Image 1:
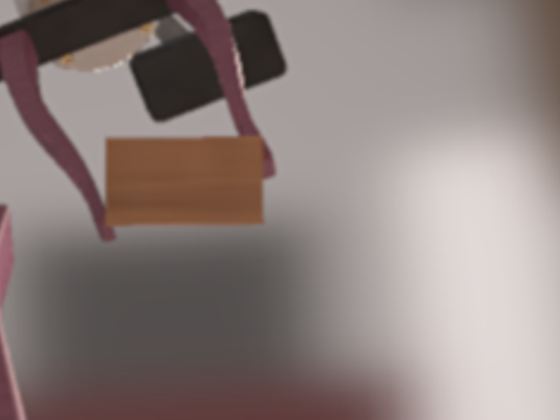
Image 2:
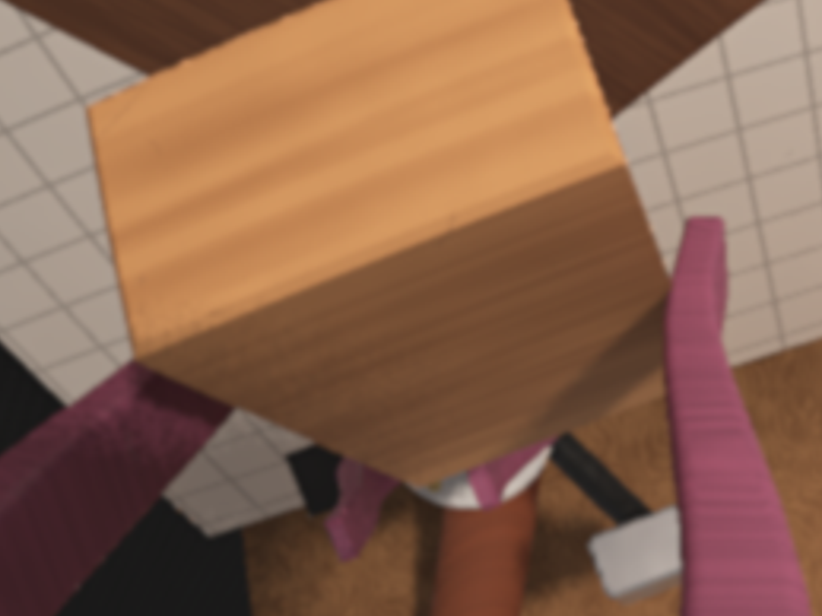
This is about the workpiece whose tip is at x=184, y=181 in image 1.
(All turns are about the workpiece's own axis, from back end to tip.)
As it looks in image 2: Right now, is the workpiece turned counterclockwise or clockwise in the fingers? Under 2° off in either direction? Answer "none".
counterclockwise

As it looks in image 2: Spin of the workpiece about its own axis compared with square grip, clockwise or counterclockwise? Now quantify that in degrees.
counterclockwise, 21°

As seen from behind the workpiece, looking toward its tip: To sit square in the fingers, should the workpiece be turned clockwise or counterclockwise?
clockwise

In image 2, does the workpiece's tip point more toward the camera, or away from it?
away
